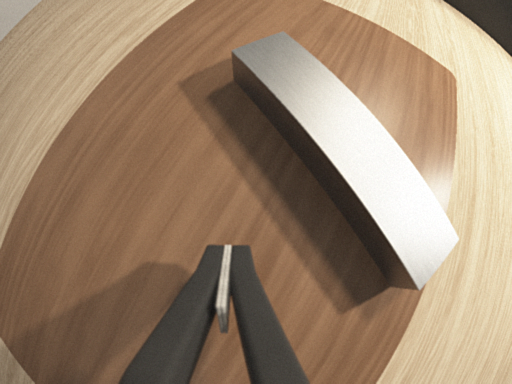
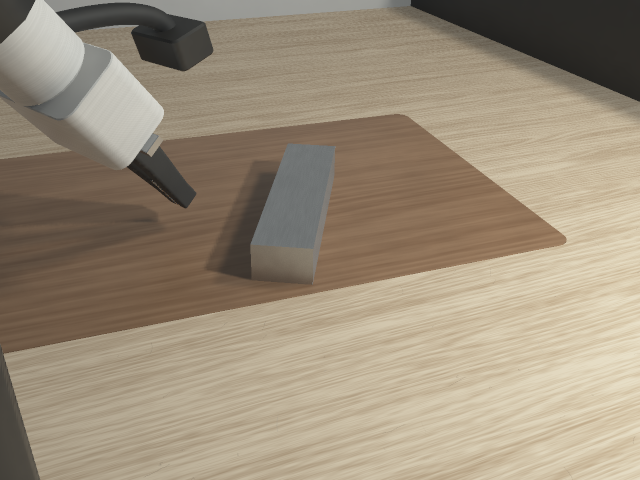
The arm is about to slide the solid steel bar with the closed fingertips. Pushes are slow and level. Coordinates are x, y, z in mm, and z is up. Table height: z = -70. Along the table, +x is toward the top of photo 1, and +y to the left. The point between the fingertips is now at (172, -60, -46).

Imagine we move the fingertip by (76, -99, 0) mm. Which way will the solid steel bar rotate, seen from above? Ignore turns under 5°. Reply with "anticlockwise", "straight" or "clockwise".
anticlockwise
